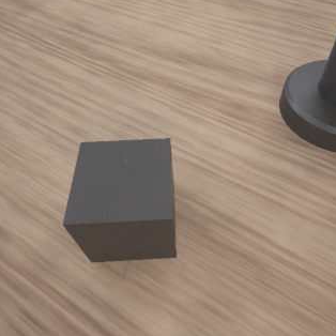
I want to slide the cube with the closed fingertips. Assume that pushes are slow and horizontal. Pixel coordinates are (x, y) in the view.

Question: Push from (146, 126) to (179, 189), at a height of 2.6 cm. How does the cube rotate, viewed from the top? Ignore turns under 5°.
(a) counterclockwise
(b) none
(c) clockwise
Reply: c
